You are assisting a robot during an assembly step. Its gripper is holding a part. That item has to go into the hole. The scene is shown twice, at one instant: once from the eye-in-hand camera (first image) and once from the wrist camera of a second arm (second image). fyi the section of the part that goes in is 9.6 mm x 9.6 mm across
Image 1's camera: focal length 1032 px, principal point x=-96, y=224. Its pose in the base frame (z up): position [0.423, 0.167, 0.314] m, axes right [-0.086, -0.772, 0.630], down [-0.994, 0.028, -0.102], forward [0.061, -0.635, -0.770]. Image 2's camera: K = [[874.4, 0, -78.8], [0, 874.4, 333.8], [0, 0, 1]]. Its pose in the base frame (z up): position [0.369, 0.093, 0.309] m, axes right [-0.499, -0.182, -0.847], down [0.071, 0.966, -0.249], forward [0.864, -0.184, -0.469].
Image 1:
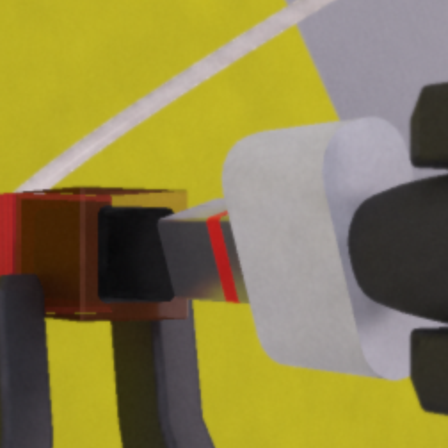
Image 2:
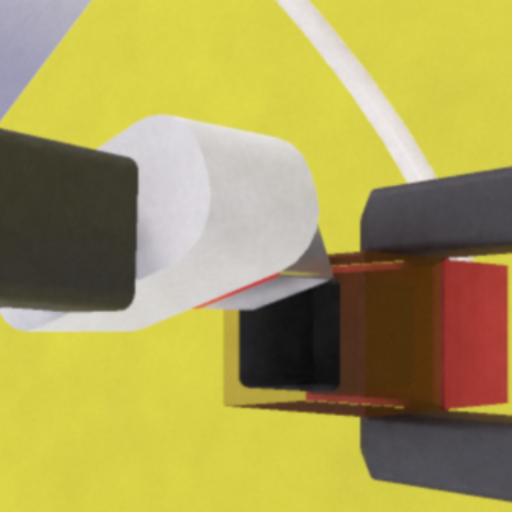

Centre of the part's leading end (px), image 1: x=195, y=248
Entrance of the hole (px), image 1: x=137, y=254
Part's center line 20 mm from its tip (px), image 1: x=329, y=248
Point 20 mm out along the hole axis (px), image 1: x=265, y=255
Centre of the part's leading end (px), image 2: x=278, y=249
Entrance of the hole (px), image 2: x=286, y=334
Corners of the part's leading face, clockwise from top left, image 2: x=229, y=225, x=306, y=187, x=334, y=276, x=252, y=308
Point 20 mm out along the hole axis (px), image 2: x=147, y=334
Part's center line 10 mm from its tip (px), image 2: x=213, y=243
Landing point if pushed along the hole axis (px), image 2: x=279, y=249
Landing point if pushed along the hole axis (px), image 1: x=194, y=248

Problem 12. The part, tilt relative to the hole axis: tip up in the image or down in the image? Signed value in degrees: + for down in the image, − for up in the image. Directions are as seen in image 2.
0

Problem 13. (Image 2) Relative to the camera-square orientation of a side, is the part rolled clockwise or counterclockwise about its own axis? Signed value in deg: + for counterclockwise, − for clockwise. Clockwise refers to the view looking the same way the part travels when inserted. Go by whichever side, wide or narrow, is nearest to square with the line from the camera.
26

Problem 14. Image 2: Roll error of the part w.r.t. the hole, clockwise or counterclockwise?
Counterclockwise

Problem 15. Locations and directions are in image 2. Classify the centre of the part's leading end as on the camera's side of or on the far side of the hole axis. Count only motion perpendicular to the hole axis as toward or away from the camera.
Far side

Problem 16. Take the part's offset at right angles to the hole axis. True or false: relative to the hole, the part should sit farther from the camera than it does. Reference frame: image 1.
False

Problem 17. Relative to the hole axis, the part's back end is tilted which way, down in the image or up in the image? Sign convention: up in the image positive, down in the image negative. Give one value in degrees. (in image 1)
0
